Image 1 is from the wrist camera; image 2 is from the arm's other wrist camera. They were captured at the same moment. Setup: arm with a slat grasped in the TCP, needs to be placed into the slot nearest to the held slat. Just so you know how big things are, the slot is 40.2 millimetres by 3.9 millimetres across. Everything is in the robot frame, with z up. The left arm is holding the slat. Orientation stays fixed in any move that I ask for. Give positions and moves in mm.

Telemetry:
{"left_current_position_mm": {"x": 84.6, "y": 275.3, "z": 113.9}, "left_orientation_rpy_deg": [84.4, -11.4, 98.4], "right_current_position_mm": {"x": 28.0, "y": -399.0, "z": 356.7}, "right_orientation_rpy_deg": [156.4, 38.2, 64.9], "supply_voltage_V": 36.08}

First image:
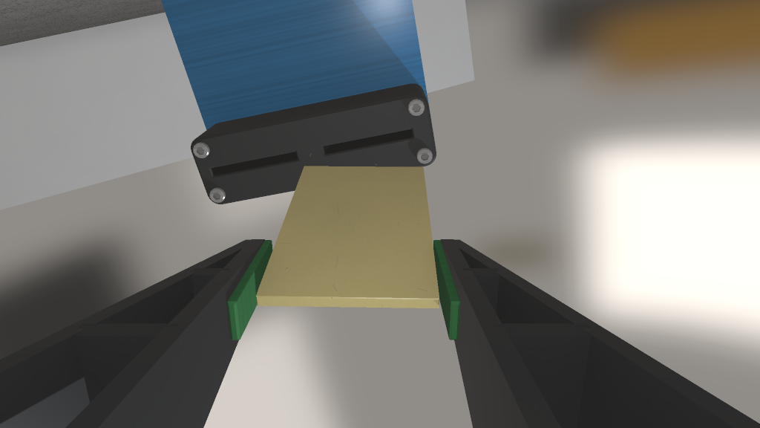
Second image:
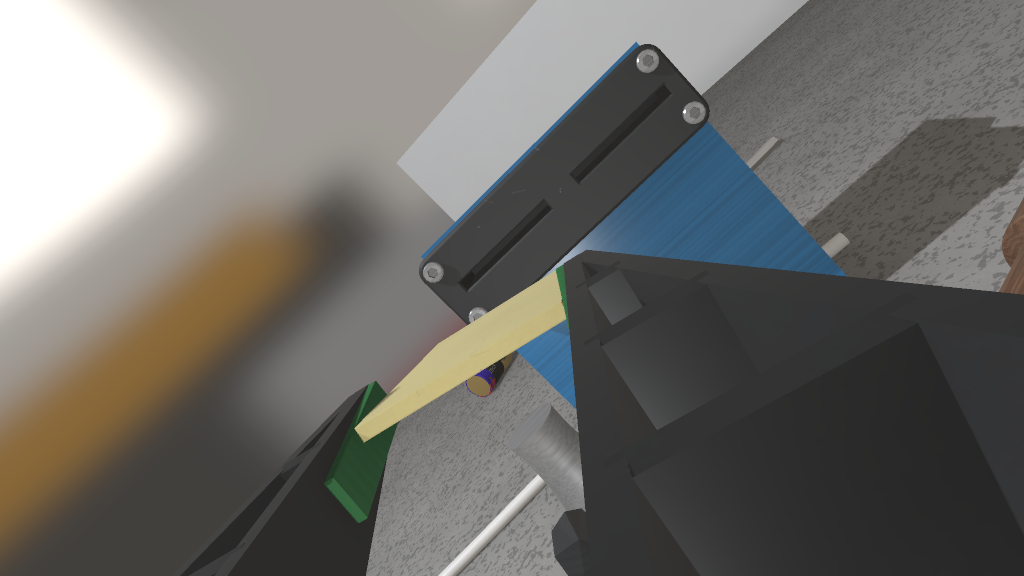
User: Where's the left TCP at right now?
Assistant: {"x": 84.6, "y": 275.3, "z": 113.9}
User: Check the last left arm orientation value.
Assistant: [84.4, -11.4, 98.4]
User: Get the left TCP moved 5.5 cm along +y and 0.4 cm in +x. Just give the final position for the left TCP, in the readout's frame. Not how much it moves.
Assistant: {"x": 88.6, "y": 330.3, "z": 113.9}
